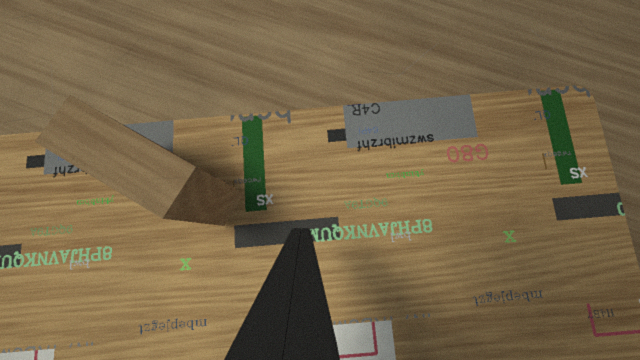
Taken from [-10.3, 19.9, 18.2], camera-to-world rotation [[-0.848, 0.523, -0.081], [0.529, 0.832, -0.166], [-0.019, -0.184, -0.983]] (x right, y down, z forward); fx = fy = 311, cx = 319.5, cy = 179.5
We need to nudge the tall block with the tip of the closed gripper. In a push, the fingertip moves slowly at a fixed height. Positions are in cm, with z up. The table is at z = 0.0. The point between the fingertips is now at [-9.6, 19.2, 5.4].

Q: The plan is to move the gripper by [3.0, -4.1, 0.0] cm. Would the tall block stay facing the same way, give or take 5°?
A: Yes.
